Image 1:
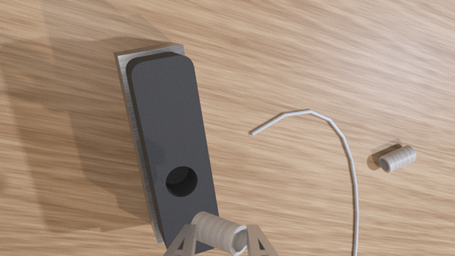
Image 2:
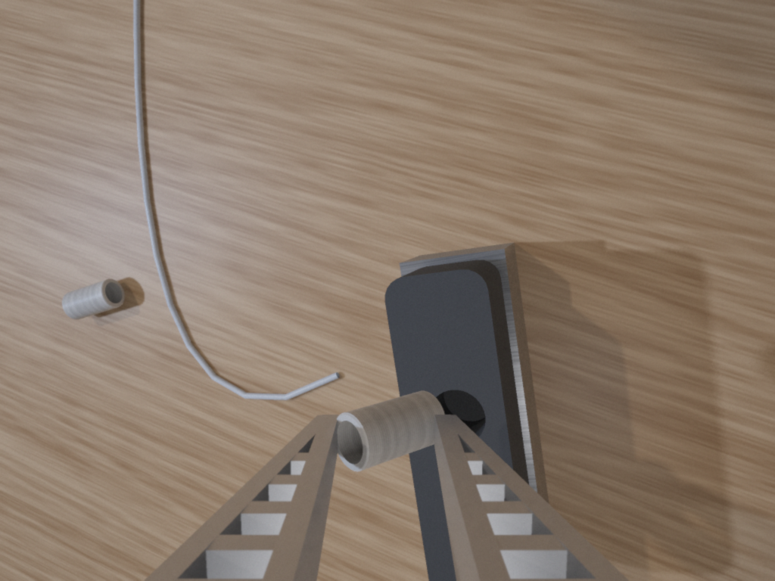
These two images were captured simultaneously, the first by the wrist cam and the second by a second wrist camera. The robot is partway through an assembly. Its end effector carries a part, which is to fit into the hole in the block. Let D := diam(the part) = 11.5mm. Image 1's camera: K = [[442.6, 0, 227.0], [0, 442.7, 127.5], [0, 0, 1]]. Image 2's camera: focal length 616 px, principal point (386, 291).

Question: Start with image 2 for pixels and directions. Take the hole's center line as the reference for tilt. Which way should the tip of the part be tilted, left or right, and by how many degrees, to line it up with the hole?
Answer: Left, 33 degrees

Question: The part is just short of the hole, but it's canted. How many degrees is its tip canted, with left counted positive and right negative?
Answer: -33°

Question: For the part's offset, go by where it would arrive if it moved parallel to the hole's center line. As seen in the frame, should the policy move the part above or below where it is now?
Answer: Below

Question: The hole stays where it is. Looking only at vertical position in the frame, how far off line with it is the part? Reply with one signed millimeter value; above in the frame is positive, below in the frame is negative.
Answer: +9.4 mm

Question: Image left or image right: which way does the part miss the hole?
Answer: Image left

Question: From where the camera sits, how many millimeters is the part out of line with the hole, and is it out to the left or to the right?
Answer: 1.3 mm, to the left
